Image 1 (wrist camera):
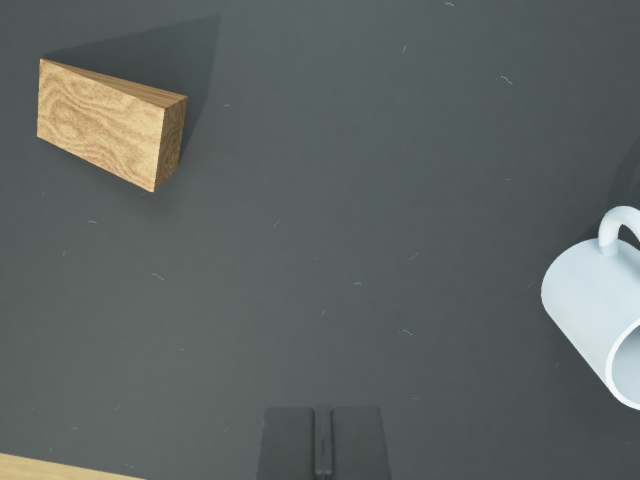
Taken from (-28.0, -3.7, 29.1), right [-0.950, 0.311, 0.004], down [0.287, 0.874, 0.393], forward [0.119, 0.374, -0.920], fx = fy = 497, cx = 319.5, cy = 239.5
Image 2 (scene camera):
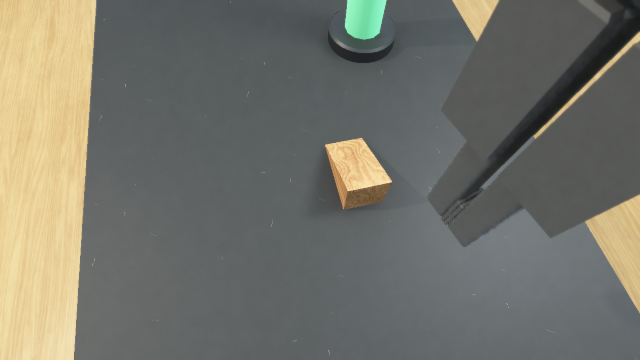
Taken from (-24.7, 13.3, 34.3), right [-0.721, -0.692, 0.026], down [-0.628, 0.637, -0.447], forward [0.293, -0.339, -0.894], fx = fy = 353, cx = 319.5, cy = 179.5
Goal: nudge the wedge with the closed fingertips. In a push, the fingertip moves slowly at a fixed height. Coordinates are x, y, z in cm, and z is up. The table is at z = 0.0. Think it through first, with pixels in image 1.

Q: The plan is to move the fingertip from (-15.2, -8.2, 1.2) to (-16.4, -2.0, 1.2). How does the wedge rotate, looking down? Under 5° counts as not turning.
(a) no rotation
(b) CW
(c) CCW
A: Center of mass: (123, 126)
Path: (53, 20) to (129, 129)
The line of the push goes through the center of mass.
The fingertip meets that side 44° from head-on, so it slides along it, and the force ends up right of the center of mass.
That turns it counterclockwise.
Answer: c
